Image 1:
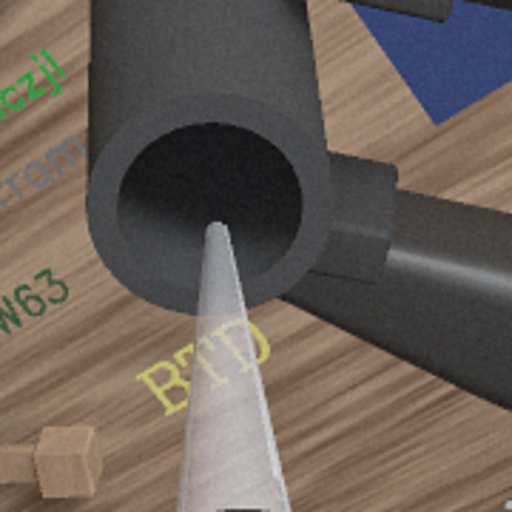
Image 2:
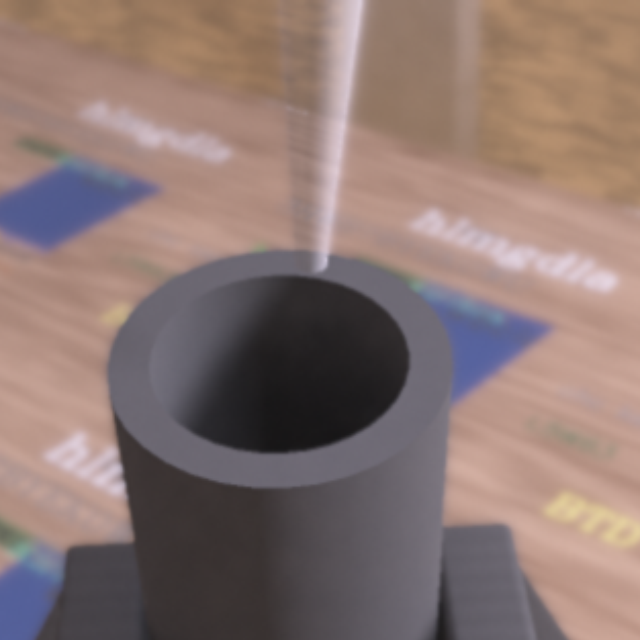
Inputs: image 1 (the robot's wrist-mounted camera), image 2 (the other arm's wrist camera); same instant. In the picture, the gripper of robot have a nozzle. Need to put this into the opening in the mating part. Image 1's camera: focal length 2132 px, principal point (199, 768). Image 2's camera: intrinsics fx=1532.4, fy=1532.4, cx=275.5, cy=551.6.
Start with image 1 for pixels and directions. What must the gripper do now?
Swing the nozzle's back end 3° further from the camera, pivoting on its tip. Then slide it straight in.
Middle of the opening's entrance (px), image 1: (210, 208)
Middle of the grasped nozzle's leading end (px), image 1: (216, 232)
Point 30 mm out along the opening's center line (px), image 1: (221, 404)
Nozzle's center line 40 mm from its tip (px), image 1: (232, 497)
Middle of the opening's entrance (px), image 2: (279, 359)
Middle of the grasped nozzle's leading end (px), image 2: (310, 262)
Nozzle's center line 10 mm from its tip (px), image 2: (315, 116)
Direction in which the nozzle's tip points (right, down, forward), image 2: [-0.01, 0.66, 0.75]
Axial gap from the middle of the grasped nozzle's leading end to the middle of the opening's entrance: 7.6 mm
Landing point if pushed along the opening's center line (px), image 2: (312, 357)
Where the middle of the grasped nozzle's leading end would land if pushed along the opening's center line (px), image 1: (214, 187)
